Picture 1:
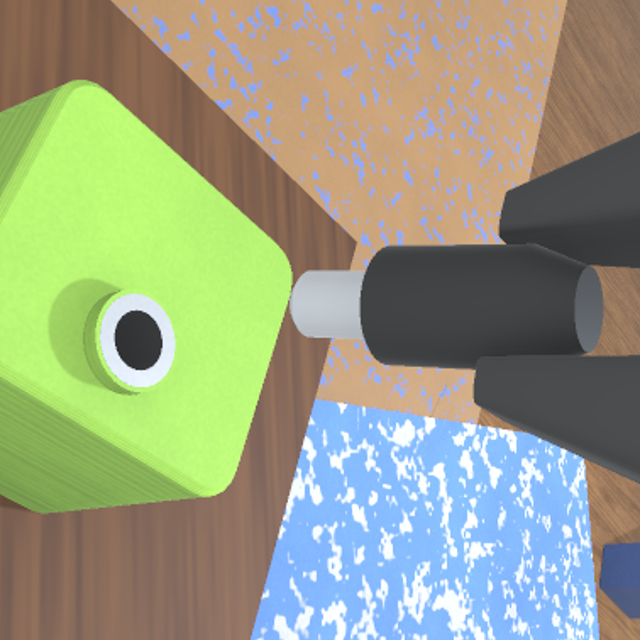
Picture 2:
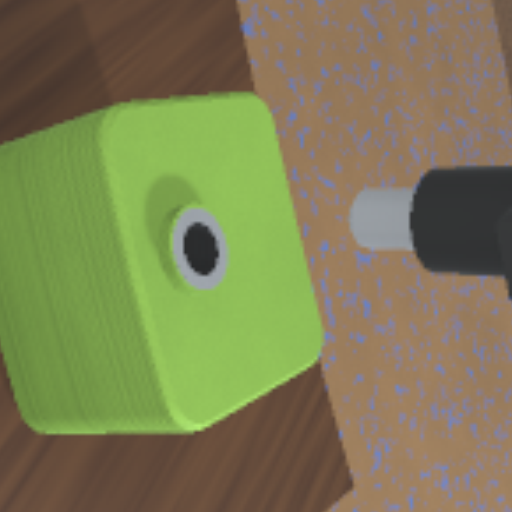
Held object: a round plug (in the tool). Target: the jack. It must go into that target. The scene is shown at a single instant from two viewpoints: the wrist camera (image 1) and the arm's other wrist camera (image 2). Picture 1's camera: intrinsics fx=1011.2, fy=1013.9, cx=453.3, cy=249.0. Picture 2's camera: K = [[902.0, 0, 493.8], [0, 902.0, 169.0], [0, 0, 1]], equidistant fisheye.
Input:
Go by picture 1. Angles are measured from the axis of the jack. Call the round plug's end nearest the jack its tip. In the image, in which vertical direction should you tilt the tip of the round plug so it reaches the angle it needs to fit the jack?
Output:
Down

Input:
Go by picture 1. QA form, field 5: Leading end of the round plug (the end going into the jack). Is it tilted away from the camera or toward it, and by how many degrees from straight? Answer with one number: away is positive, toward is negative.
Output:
-3°

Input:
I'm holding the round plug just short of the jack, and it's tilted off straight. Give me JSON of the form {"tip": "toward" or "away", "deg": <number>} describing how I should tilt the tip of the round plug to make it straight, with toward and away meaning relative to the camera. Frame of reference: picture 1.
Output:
{"tip": "away", "deg": 3}
